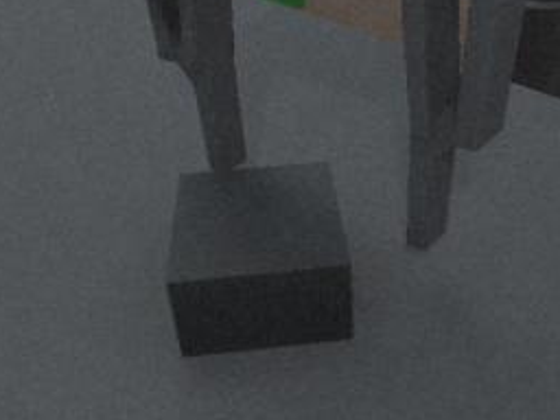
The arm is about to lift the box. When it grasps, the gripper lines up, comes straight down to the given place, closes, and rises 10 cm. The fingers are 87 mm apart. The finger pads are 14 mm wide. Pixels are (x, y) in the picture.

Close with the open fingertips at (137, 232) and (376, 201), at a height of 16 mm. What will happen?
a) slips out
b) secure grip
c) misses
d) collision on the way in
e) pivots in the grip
b
